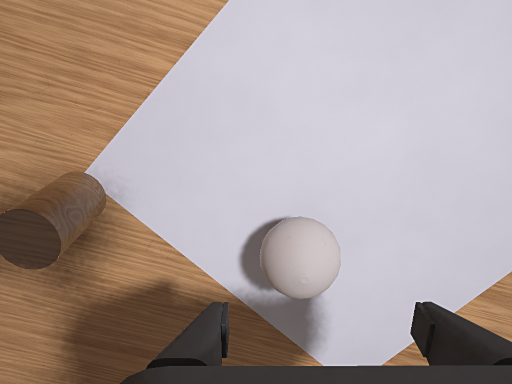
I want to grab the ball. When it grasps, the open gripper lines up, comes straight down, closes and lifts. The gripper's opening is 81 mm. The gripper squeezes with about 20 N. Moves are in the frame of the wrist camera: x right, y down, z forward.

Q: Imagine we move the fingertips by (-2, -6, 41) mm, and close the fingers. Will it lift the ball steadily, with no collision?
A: No

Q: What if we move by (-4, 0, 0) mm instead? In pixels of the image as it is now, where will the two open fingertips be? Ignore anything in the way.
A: (220, 317) and (404, 317)
